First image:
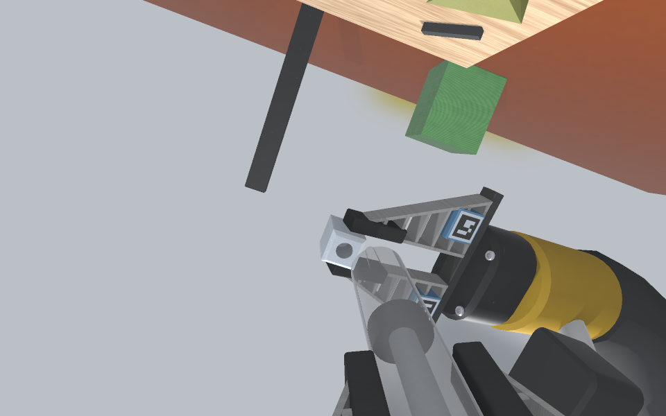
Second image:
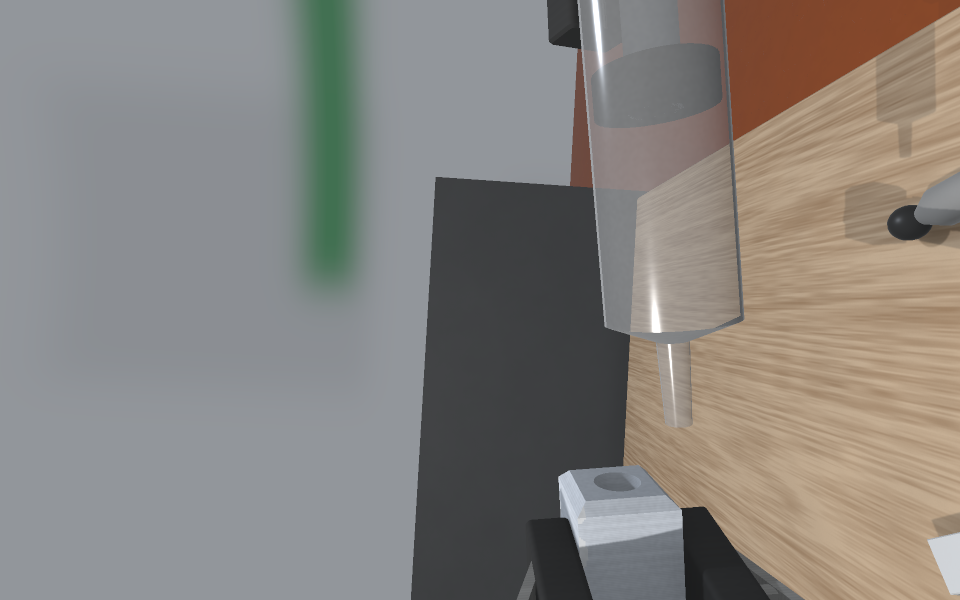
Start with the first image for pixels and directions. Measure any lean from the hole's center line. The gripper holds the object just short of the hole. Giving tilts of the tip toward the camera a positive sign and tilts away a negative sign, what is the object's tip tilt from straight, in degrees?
+2°
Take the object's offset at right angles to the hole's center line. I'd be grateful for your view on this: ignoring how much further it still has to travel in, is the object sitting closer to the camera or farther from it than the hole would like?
closer
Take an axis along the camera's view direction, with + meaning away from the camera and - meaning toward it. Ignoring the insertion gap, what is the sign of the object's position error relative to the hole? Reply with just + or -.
-
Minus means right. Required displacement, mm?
10.4 mm
